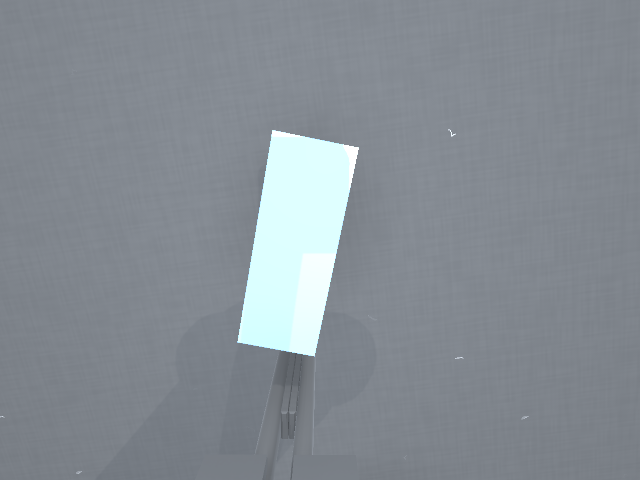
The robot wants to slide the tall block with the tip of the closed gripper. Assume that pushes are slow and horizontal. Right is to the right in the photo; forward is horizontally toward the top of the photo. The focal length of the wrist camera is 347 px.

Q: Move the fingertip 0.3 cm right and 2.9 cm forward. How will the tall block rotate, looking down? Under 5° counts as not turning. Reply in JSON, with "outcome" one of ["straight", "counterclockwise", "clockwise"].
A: {"outcome": "straight"}

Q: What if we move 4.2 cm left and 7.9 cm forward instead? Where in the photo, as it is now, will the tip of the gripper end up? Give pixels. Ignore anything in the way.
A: [182, 167]

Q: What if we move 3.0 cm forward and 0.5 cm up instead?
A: [294, 297]

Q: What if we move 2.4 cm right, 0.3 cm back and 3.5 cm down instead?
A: [347, 330]

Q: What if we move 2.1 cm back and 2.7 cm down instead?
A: [300, 370]

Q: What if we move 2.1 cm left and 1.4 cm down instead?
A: [254, 344]
